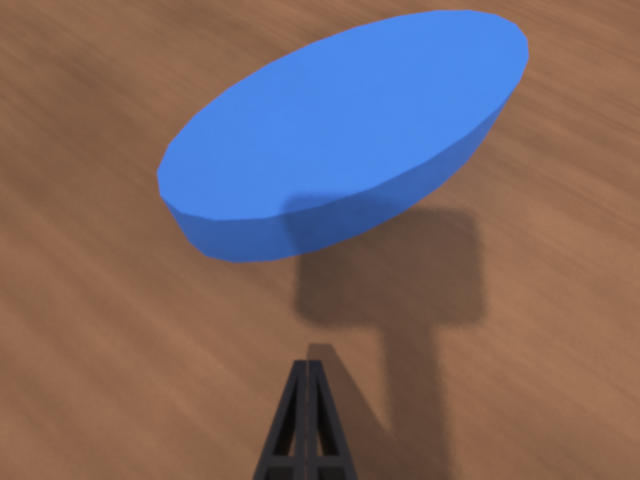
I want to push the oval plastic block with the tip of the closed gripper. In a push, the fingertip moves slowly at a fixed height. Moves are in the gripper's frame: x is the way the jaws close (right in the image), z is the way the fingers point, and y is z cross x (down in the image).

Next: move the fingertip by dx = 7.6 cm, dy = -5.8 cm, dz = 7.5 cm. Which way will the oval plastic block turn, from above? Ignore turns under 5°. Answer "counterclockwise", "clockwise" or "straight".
straight

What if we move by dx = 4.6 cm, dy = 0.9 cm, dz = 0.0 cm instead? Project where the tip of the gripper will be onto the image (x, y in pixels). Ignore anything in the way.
(479, 407)

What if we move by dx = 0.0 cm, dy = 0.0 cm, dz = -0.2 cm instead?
(307, 388)

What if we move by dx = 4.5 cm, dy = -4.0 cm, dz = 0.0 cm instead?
(521, 243)
